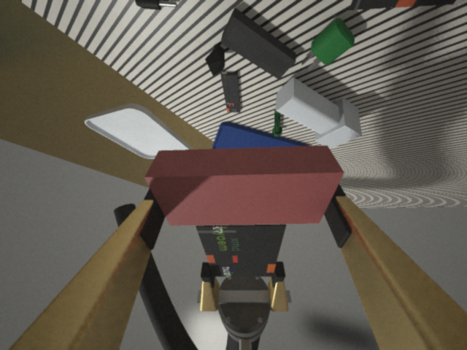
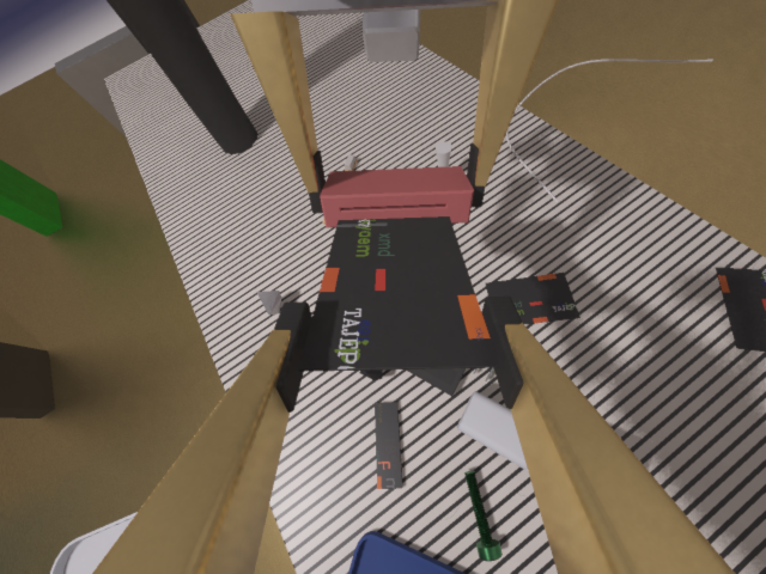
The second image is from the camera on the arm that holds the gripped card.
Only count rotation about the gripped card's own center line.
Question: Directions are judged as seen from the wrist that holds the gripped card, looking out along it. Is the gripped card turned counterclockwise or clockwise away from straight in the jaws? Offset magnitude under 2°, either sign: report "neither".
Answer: neither
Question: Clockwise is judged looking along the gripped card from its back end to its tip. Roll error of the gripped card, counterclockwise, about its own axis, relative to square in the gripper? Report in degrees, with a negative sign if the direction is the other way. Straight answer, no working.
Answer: 0
